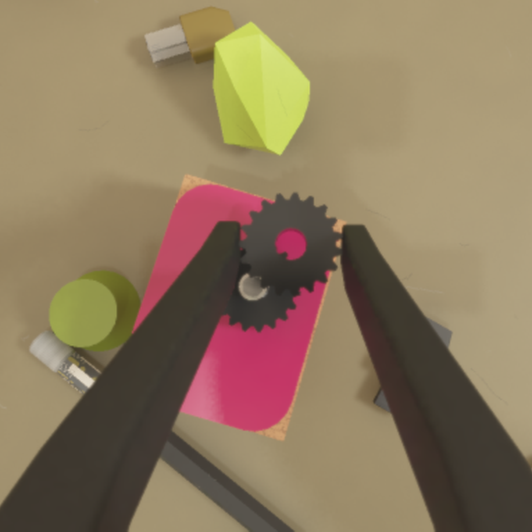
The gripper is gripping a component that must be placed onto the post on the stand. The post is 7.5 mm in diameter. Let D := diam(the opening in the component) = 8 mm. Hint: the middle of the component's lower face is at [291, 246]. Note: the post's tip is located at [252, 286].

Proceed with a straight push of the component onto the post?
Not yet. Shift the component 10.2 mm to the left and 10.7 mm toward the bottom of the picture. Then guide it straight on.
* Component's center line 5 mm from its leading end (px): [291, 244]
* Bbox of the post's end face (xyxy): [242, 275, 263, 296]
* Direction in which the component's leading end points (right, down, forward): [-0.04, 0.14, 0.99]
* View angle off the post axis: 3 degrees
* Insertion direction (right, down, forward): [-0.04, 0.14, 0.99]
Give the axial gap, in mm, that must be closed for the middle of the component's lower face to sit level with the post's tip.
Hard to tell when looking along the axis: about 0 to 5 mm. A side view would help.
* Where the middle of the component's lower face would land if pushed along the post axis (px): [291, 246]
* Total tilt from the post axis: 0 degrees
